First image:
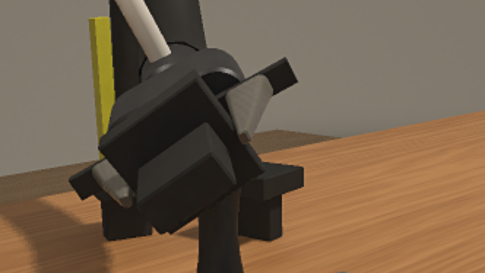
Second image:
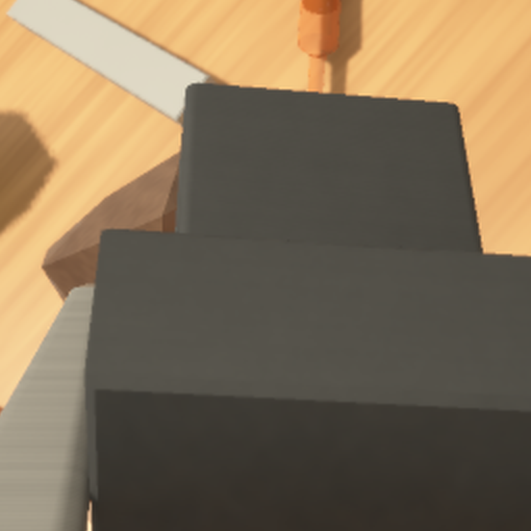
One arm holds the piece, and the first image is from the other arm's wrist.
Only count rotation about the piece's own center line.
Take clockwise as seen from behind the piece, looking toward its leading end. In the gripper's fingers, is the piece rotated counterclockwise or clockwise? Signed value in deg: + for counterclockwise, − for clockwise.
-7

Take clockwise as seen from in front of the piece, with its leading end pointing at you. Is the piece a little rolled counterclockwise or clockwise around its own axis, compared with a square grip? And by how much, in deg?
7° counterclockwise

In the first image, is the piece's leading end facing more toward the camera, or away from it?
Toward
